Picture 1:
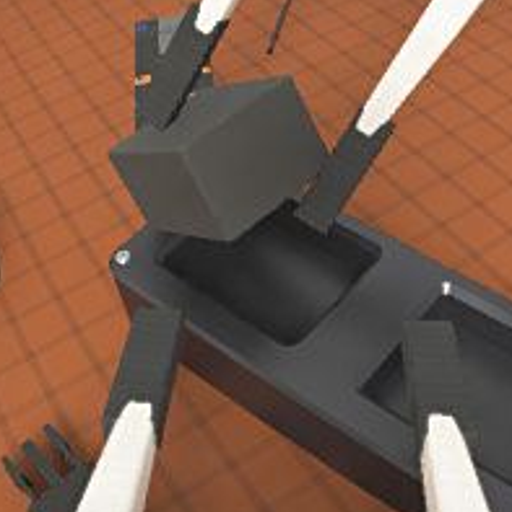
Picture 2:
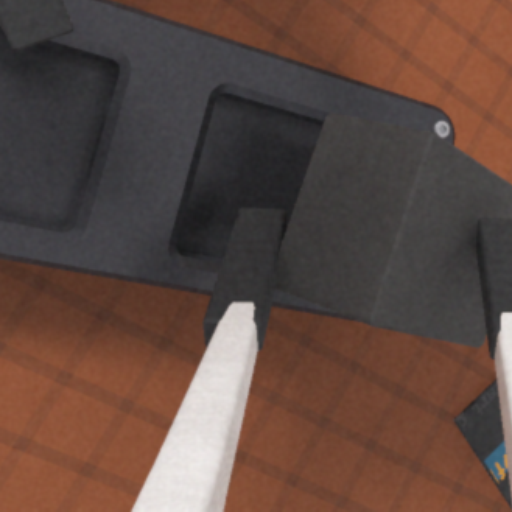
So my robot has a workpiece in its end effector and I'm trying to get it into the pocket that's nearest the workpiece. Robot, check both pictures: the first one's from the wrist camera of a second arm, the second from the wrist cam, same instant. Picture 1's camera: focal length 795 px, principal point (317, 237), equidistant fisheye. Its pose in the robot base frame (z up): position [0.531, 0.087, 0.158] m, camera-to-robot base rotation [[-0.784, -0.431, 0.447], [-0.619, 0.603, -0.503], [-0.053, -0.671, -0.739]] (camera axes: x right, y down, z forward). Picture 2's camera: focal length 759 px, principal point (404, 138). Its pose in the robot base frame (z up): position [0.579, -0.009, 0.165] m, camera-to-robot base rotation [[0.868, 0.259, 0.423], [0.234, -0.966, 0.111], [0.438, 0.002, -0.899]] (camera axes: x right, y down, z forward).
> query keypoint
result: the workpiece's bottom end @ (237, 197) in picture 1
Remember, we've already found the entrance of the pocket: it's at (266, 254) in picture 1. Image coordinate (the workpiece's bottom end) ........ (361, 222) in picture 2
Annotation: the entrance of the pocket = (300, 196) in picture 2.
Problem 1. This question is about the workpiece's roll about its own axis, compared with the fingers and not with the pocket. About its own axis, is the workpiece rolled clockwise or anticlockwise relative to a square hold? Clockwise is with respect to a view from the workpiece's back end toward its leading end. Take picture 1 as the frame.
clockwise
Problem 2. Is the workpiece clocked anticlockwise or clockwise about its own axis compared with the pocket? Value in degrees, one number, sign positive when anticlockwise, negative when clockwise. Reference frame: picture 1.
-6
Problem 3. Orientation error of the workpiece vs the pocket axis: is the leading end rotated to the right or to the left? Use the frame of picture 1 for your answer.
right
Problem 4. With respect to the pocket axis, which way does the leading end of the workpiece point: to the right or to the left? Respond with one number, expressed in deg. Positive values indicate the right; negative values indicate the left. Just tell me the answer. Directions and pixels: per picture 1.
+18
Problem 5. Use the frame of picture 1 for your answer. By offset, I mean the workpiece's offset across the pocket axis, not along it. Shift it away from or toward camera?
Toward
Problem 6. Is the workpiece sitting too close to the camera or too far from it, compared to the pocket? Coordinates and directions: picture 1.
Too far
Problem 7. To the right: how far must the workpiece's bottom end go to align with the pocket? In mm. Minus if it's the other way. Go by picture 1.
+5.1
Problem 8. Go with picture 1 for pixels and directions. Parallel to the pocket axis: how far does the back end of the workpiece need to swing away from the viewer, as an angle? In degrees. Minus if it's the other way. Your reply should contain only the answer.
-25
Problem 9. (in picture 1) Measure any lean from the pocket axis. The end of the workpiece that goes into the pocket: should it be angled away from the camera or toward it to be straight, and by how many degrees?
Away from the camera, 25°
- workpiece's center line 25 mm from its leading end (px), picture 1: (192, 115)
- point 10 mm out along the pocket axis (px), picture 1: (262, 228)
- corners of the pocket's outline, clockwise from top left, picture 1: (157, 257), (246, 180), (378, 251), (290, 342)
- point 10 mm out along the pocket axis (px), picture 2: (315, 199)
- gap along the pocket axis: 13.6 mm
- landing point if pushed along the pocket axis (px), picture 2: (338, 216)
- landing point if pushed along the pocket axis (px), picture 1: (243, 232)
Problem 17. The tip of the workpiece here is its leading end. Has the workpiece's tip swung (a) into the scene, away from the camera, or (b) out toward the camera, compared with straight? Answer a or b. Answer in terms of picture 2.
b
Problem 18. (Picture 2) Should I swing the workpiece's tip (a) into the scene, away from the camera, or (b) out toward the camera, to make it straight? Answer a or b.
a
